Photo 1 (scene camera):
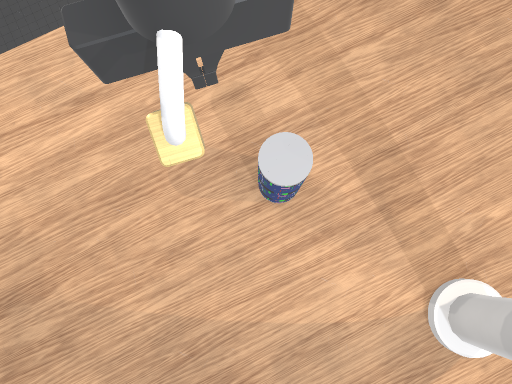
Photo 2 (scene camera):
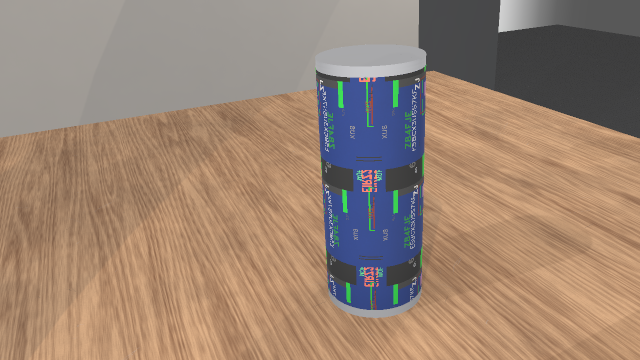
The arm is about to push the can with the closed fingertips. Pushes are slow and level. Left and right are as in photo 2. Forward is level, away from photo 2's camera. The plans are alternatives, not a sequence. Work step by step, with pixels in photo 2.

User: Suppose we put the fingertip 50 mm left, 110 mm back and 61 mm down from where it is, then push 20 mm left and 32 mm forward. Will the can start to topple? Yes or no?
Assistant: Center of mass: (372, 182)
Path: (416, 127) to (363, 108)
The push is 110 mm up, and the edge of the base is 26 mm past the center of mass.
Tipping takes table friction over about 0.2, and most tables have more.
Answer: Yes

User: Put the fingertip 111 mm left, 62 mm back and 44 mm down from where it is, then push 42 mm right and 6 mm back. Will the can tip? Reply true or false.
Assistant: Center of mass: (372, 182)
Path: (278, 69) to (363, 67)
The push is 128 mm up, and the edge of the base is 26 mm past the center of mass.
Tipping takes table friction over about 0.2, and most tables have more.
Answer: true
